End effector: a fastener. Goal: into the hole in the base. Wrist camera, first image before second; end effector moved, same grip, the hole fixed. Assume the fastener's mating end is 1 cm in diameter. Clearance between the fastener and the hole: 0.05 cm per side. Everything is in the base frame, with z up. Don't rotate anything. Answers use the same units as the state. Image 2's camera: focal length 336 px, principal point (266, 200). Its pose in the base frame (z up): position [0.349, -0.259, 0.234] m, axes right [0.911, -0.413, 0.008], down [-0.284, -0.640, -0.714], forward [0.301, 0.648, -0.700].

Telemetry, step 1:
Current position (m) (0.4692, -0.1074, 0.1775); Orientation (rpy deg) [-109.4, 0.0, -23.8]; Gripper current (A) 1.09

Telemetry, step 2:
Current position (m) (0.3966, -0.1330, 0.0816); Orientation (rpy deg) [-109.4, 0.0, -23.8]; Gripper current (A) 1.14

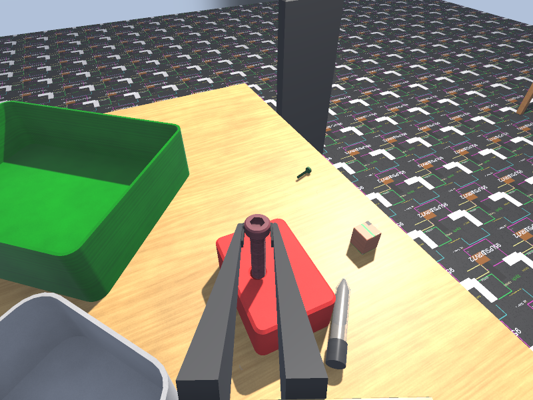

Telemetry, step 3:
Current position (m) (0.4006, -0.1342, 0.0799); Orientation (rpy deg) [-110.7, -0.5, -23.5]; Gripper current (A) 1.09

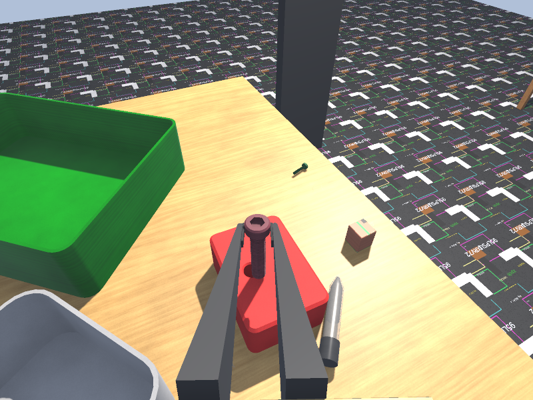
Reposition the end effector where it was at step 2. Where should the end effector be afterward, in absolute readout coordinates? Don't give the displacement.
(0.3966, -0.1330, 0.0816)
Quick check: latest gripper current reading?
1.09 A
